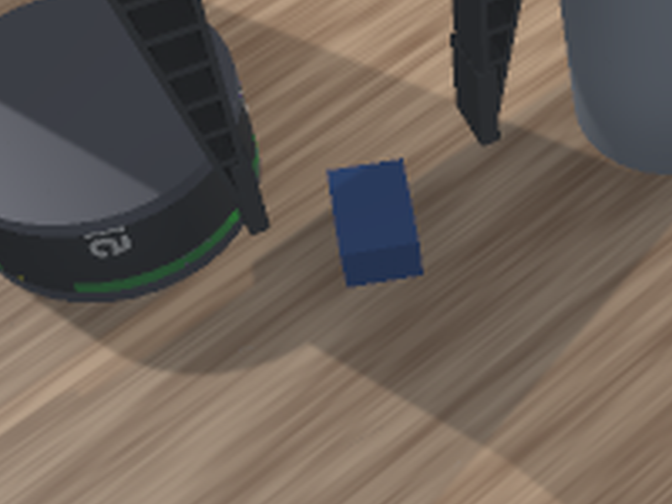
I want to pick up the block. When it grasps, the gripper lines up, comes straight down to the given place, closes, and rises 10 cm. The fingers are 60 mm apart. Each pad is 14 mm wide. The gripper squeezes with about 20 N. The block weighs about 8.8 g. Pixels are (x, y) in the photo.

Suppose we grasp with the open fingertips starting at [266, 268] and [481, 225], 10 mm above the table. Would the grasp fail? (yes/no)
no
